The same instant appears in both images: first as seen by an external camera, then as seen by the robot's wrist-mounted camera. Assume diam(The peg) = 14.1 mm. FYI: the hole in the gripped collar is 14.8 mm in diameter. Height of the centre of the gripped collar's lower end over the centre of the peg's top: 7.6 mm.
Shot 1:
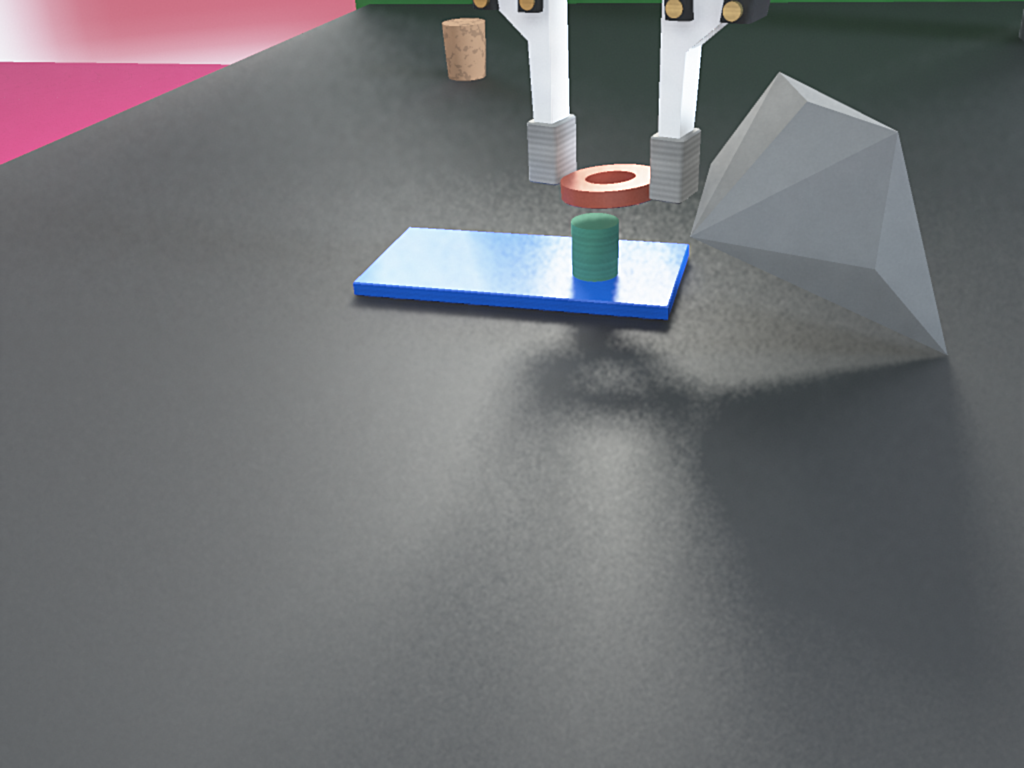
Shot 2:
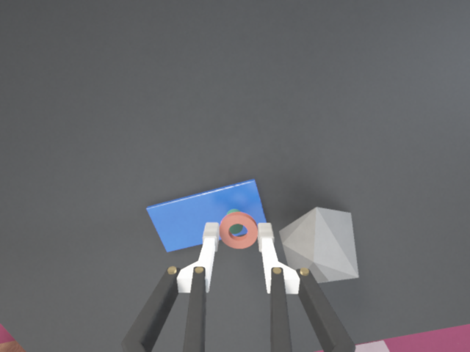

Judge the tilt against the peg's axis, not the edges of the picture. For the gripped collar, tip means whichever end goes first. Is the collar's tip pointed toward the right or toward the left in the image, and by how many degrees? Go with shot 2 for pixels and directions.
Toward the right, 4.6°

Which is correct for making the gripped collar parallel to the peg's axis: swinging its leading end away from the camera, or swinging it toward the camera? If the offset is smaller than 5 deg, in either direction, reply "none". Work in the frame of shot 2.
none

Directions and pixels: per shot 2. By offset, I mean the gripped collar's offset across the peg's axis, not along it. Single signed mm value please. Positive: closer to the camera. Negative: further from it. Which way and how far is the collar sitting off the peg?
3

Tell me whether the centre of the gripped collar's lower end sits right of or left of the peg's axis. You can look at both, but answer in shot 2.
right

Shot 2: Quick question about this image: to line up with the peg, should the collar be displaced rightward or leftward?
It should be displaced leftward.
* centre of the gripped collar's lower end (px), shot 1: [611, 194]
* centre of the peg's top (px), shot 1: [594, 221]
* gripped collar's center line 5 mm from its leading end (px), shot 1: [610, 177]
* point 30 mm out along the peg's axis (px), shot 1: [594, 119]
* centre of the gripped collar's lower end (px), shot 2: [238, 228]
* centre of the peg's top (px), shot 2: [234, 226]
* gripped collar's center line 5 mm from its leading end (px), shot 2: [238, 232]
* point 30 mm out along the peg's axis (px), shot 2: [233, 251]
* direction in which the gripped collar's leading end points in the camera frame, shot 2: [0.10, -0.34, 0.93]
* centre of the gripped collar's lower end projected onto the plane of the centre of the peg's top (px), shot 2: [238, 223]
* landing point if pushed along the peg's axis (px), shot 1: [611, 219]
